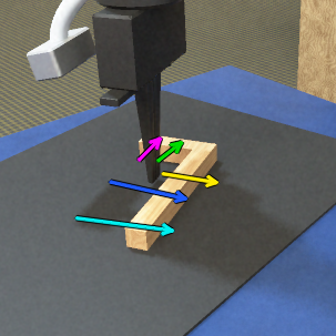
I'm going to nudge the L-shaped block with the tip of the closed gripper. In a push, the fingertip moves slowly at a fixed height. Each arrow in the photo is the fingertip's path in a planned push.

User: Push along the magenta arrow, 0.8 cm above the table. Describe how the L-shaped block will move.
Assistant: It slides, and turns clockwise by about 15° (seen from above).
